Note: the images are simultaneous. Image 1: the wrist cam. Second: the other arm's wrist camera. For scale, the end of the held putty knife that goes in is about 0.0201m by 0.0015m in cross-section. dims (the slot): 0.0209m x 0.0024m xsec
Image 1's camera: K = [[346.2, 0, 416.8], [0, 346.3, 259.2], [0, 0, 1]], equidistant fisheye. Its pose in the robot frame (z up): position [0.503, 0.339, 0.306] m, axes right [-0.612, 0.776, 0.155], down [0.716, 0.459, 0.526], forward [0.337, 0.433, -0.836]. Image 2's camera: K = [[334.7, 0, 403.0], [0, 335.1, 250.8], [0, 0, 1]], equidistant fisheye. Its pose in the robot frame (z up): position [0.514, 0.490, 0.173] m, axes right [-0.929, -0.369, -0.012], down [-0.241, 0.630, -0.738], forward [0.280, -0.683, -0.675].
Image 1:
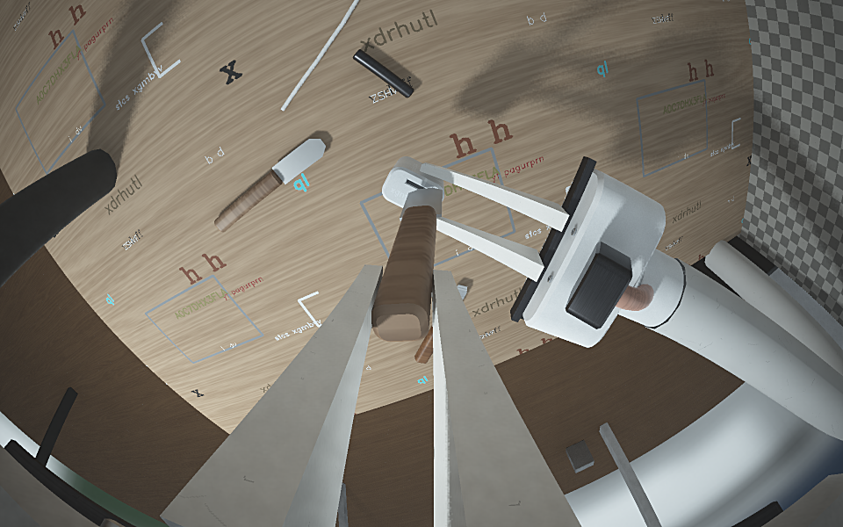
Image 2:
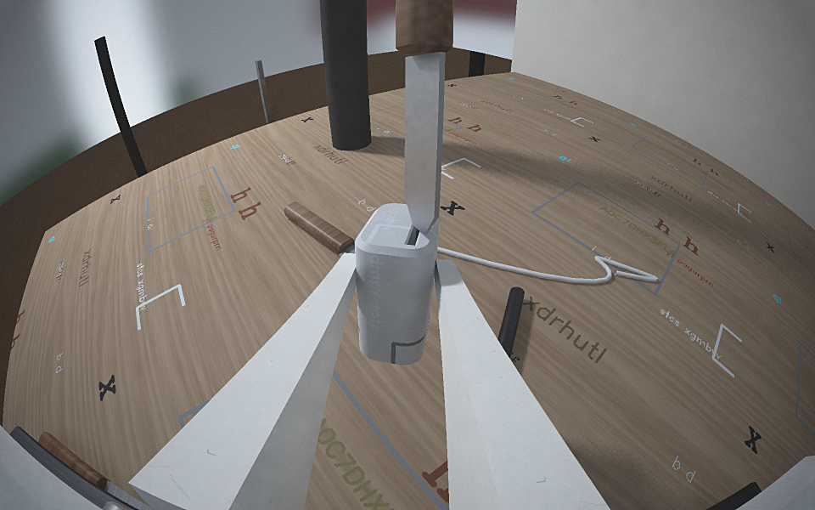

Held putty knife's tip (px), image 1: (426, 188)
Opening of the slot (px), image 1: (421, 188)
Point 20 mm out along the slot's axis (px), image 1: (420, 197)
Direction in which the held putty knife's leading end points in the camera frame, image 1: [0.08, -0.45, 0.89]
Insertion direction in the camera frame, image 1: [0.06, -0.43, 0.90]
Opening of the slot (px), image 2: (416, 228)
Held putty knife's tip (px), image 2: (419, 229)
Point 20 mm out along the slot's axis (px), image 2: (419, 166)
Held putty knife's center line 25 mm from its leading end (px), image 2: (421, 148)
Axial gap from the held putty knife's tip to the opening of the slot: 1.0 mm
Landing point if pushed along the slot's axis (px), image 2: (419, 232)
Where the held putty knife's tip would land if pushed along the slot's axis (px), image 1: (426, 188)
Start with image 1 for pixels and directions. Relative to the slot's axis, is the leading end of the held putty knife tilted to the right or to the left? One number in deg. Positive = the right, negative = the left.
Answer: 1.2
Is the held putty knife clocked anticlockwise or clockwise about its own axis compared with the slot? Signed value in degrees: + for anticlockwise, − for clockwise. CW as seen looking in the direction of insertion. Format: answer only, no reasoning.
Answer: 33.8
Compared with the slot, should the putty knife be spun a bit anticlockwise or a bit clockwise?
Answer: clockwise
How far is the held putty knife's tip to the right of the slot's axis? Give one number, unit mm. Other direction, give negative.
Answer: 2.7
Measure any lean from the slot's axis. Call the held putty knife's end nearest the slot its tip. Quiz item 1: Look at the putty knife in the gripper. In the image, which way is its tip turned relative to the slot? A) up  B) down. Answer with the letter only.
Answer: A
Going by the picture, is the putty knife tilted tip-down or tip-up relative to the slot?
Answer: tip-up
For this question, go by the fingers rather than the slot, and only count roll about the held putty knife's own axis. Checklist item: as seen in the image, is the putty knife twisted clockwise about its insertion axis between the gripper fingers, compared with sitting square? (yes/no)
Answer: No
